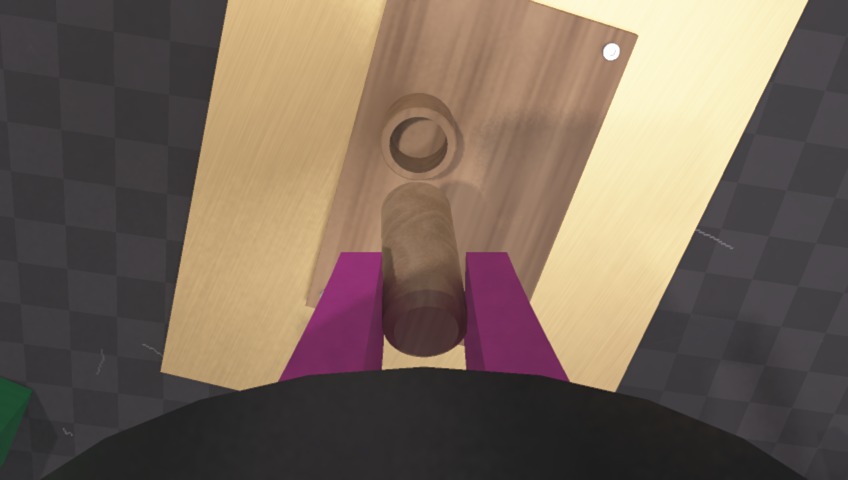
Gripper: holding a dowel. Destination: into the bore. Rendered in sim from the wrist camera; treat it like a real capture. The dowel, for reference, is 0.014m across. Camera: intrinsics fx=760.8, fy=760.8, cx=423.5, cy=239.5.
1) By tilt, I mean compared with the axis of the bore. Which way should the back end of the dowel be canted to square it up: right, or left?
It should be canted left.

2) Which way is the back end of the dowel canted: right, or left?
It's canted right.

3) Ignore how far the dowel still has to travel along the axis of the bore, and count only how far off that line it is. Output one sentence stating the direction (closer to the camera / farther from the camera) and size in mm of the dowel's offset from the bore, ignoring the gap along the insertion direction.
The dowel is 1.0 mm farther from the camera.

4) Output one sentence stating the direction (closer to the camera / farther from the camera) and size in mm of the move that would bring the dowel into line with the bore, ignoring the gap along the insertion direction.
Move it 1.0 mm closer to the camera.

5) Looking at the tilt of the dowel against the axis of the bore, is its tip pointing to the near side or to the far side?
Near side

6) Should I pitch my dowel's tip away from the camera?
Yes.

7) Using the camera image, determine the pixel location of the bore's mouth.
[418, 145]

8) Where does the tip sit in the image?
[415, 207]

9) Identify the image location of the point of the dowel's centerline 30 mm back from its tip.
[423, 298]

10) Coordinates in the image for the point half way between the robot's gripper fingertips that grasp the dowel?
[423, 294]

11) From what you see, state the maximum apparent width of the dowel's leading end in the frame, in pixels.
51 px

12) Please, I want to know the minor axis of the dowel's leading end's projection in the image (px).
44 px

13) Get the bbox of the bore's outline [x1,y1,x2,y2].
[389, 117, 447, 172]

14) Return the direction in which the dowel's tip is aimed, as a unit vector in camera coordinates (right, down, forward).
[-0.05, -0.54, 0.84]

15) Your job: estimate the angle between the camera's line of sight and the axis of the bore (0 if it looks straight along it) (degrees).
18 degrees

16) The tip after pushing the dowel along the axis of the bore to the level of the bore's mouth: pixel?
[417, 149]

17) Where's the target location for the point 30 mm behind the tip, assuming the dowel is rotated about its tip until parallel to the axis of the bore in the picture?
[413, 277]
